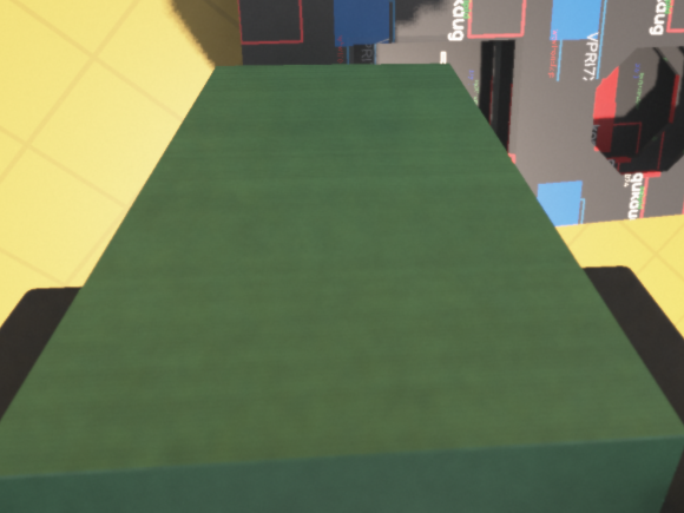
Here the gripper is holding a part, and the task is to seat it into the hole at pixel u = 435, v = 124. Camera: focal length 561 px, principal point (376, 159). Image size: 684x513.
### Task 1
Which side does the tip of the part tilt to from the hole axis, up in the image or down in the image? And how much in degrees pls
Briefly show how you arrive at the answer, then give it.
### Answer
Tip at (336, 167)
50 mm back along its center line: (340, 332)
If it were straight, that would be at (381, 280)
The difference has a component of 51.1 px down in the image
At about 6.35 px/mm, that's 51.1 / 6.35 = 8.0 mm
Its back end leans asin(8.0 / 50) = 9° that way, so its tip points up in the image
Final answer: up, 9 degrees

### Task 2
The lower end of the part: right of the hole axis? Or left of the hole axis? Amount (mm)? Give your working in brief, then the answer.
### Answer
Tip at (336, 167), hole at (435, 124)
Gap along the axis ≈ 39.6 mm
Pushed straight in, it lands at (320, 125)
Its miss has a component of 115.6 px left
Scale that way ≈ 3.37 px/mm
Offset = 115.6 / 3.37 = 34.3 mm
Final answer: left, 34.3 mm

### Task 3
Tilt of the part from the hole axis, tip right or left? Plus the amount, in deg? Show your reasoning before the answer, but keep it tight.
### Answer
Tip at (336, 167)
50 mm back along its center line: (340, 332)
If it were straight, that would be at (381, 280)
The difference has a component of 39.7 px left
At about 7.2 px/mm, that's 39.7 / 7.2 = 5.5 mm
Its back end leans asin(5.5 / 50) = 6° that way, so its tip points right
Final answer: right, 6 degrees

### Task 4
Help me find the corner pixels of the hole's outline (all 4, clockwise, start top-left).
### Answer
(353, 44), (517, 39), (507, 194), (357, 206)

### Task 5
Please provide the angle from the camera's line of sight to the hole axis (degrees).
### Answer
22 degrees

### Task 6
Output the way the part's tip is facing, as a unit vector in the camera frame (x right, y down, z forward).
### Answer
[-0.07, -0.45, 0.89]

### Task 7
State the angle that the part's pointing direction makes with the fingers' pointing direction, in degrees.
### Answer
0 degrees
